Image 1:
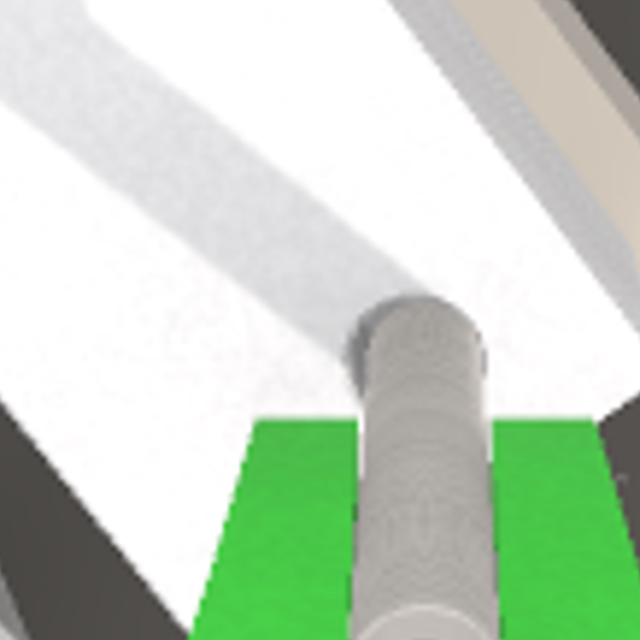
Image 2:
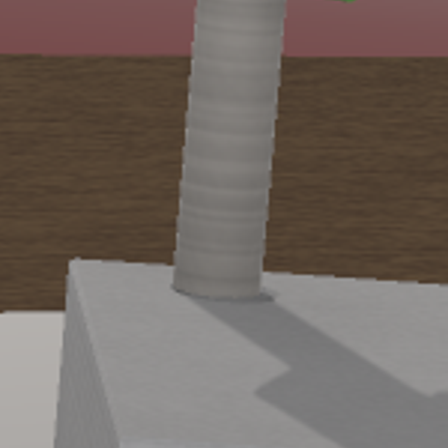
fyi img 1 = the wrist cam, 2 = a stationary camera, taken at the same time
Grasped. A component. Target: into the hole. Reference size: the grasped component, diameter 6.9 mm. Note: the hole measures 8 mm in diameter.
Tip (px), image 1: [424, 358]
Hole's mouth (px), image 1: [414, 364]
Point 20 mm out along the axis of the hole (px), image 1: [413, 464]
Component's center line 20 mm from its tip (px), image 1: [424, 457]
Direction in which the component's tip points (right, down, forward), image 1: [0.00, -0.25, 0.97]
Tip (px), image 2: [216, 288]
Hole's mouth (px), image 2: [225, 291]
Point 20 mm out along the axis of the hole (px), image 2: [247, 42]
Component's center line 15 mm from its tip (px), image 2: [232, 102]
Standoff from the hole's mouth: 0.1 mm
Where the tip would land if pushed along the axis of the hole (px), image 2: [216, 290]
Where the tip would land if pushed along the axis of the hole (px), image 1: [424, 357]

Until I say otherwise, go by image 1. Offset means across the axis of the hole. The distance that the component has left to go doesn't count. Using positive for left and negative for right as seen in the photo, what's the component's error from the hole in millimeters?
-0.6 mm

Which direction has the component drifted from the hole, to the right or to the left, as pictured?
It has drifted to the right.
